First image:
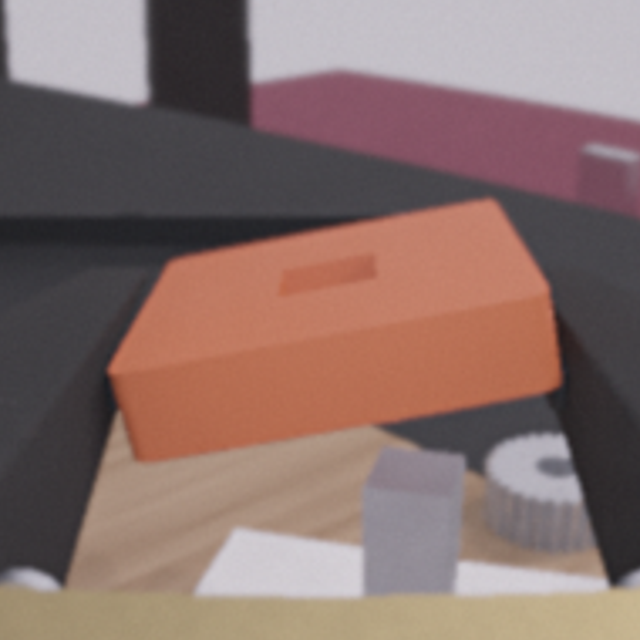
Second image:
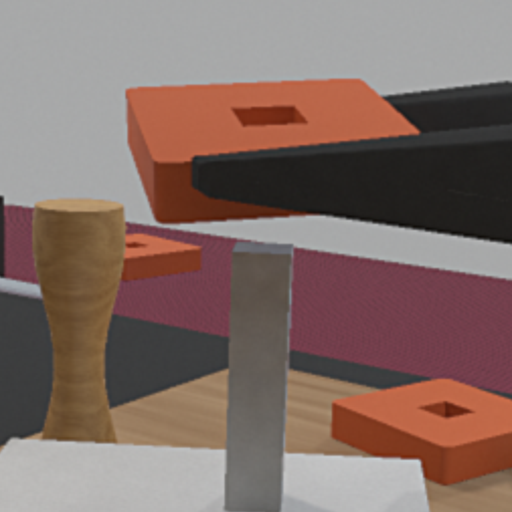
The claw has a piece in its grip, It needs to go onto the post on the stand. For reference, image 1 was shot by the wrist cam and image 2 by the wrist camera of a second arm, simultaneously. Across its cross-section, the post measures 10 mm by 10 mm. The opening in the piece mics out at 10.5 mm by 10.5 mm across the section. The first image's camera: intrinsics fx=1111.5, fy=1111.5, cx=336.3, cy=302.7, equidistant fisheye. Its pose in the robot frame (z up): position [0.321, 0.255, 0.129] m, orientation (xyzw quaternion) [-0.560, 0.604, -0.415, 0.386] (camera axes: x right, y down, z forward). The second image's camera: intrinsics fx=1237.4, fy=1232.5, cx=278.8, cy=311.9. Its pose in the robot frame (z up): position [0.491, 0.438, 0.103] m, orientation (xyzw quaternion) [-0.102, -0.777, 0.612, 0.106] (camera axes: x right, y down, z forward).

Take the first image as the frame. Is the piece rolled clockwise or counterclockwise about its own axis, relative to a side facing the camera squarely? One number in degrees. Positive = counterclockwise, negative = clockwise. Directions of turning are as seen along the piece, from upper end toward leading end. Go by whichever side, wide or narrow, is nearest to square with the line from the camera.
-4
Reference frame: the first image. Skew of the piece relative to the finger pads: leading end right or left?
right
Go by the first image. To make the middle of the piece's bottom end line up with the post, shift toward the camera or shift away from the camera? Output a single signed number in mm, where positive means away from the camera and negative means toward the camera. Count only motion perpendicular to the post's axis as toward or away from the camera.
-1.0
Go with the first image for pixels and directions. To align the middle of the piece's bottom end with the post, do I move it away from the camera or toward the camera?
toward
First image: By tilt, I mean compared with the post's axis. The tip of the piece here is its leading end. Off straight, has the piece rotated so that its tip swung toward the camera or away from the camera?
Toward the camera
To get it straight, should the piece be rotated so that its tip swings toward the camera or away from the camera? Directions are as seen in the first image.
Away from the camera
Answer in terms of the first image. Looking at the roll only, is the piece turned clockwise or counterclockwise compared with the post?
counterclockwise
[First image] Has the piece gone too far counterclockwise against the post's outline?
Yes
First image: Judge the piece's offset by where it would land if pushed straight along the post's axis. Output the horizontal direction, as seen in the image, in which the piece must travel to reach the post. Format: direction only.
right
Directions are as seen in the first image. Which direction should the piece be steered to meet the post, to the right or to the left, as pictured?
It should be steered to the right.
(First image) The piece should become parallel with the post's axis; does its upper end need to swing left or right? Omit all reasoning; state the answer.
right
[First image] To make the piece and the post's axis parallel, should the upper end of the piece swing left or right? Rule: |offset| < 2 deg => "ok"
right
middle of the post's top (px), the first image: (415, 471)
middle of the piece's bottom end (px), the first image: (345, 355)
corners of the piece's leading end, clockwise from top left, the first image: (188, 330), (504, 270), (565, 389), (130, 468)
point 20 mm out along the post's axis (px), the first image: (420, 309)
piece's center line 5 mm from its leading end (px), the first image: (336, 313)
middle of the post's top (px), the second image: (263, 247)
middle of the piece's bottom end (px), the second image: (268, 172)
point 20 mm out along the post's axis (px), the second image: (267, 130)
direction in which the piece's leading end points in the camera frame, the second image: [-0.01, 0.91, 0.42]
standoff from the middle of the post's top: 13.9 mm
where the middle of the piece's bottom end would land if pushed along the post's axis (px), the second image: (265, 256)
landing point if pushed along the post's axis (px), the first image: (344, 465)
